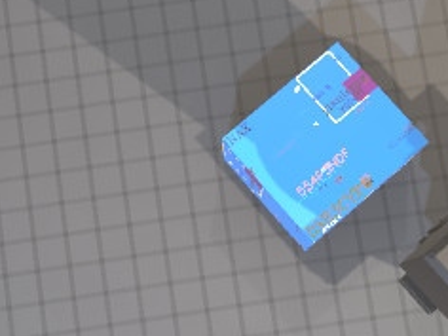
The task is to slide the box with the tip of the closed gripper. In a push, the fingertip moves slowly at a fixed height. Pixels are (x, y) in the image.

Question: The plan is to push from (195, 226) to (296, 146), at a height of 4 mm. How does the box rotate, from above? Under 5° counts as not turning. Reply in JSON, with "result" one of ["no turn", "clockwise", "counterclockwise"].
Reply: {"result": "clockwise"}
